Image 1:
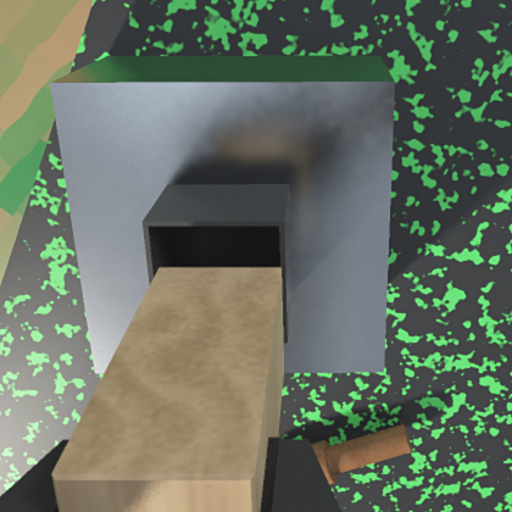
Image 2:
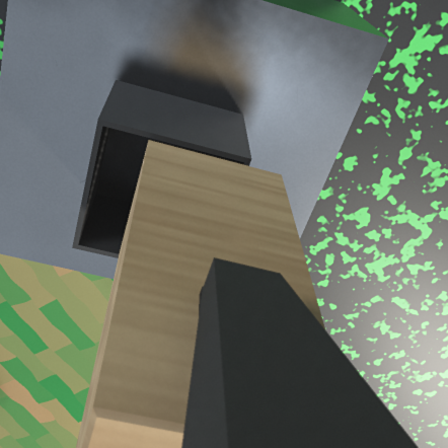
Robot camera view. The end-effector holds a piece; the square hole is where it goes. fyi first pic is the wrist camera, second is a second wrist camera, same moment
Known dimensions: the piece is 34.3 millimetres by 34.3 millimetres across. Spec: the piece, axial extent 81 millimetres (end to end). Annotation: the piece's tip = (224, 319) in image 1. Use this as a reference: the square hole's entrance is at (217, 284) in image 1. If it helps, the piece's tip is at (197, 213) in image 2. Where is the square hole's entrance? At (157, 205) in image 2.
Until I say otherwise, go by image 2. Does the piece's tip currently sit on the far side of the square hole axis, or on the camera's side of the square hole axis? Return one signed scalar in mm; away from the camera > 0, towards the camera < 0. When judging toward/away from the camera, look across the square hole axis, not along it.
0.5
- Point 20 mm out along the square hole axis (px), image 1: (206, 320)
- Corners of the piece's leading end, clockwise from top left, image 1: (162, 268), (279, 268), (281, 367), (172, 367)
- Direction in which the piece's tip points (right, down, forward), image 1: [0.00, -0.37, 0.93]
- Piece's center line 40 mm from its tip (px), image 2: (196, 315)
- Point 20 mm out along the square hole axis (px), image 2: (151, 248)
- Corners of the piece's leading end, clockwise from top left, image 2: (151, 142), (277, 175), (237, 275), (123, 248)
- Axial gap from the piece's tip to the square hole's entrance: 1.7 mm
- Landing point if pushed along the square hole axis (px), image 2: (197, 210)
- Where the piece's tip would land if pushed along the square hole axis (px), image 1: (224, 316)
